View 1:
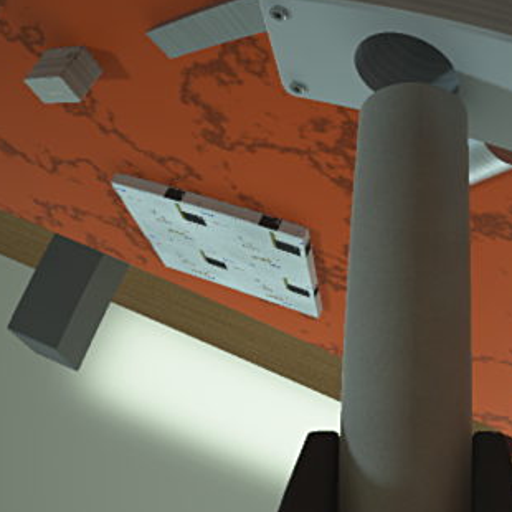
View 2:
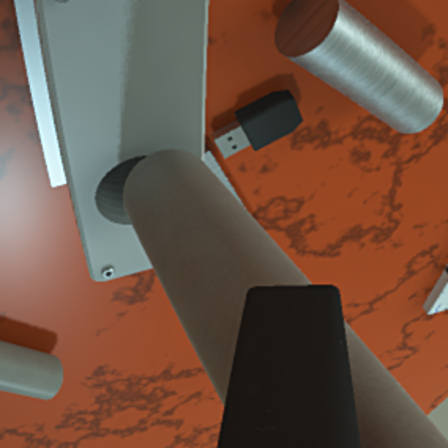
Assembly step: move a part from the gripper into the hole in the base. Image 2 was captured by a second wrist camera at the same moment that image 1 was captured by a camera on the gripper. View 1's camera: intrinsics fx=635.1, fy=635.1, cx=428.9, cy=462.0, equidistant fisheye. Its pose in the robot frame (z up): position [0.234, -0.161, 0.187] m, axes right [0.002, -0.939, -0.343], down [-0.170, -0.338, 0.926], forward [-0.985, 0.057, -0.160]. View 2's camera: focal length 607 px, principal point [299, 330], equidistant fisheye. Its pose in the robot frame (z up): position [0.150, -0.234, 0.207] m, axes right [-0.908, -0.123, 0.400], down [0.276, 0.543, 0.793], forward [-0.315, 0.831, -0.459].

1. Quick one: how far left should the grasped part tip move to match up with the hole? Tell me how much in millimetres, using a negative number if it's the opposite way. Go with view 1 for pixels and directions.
6

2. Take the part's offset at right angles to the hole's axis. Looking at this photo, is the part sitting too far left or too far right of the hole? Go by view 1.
It's sitting too far right.

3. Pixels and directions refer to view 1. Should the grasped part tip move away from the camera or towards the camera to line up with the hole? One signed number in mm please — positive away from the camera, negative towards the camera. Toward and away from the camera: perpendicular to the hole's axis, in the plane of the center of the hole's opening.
-4
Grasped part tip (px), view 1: [413, 112]
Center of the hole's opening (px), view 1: [406, 73]
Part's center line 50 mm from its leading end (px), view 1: [408, 314]
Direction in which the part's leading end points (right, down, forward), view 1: [0.01, -0.99, 0.16]
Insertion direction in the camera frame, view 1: [0.34, -0.93, 0.16]
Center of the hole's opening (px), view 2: [140, 191]
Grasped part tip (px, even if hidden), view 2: [166, 190]
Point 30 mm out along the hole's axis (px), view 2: [171, 275]
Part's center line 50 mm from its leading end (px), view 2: [233, 289]
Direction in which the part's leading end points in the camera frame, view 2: [-0.43, -0.56, 0.71]
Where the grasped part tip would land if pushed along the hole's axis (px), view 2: [160, 175]
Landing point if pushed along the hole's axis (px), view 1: [423, 94]

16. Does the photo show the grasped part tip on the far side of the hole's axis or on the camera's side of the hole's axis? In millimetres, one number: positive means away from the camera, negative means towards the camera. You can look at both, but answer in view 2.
-3

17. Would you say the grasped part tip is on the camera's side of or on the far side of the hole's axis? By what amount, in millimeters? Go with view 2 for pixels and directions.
Camera's side, 3 mm
